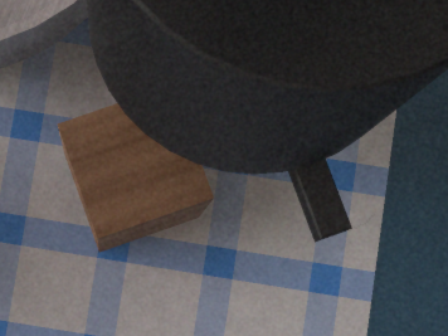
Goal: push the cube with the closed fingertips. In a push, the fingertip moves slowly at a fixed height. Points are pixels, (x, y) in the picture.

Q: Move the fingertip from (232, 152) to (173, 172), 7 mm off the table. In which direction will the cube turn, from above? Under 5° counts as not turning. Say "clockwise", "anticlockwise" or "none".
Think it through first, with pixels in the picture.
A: In the picture, it goes mostly left.
The center of mass is at (133, 174). Projected to the push's height, it's at (132, 181).
The push's line passes through the center of mass.
Pushing left, through the center of mass, slides it with almost no turn.
Answer: none
